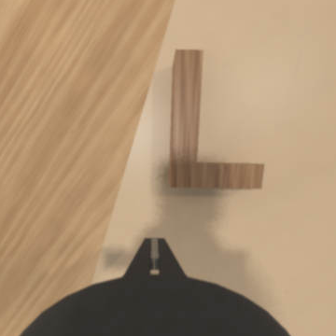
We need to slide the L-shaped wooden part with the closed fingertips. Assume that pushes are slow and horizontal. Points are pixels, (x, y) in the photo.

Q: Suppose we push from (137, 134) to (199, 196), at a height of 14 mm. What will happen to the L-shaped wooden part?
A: It slides, and turns counterclockwise by about 25° (seen from above).
